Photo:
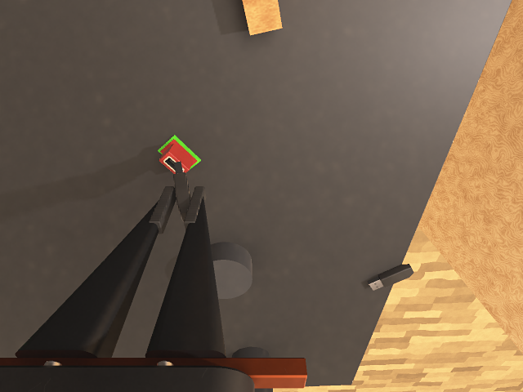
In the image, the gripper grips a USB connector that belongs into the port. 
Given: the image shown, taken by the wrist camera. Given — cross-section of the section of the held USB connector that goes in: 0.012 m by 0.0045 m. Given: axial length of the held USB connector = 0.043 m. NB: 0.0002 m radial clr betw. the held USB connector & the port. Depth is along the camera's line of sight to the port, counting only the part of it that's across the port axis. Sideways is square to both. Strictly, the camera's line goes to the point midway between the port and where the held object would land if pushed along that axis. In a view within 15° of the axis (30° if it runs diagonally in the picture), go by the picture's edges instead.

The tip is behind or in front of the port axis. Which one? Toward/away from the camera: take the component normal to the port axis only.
in front
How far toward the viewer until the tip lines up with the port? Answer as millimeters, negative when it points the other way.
-4
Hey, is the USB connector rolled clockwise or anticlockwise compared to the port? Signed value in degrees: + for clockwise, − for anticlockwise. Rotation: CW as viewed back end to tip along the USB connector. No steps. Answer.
39.5
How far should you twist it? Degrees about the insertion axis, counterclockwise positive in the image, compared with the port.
+39.5
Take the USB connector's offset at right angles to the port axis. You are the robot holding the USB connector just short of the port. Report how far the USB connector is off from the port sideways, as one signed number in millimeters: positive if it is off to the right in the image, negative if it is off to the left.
+4 mm
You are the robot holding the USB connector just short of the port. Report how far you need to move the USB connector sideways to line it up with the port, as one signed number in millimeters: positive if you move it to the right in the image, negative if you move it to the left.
-4 mm
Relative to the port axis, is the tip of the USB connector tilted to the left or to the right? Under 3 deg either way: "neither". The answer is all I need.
left
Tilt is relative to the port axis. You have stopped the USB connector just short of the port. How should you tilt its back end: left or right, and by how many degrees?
Left, 21.3°
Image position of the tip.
(179, 168)
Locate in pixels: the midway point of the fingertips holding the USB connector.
(186, 192)
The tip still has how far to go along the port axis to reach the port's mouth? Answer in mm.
6 mm
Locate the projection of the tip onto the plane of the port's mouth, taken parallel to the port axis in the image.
(181, 164)
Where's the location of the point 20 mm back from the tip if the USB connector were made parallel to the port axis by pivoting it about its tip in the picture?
(170, 185)
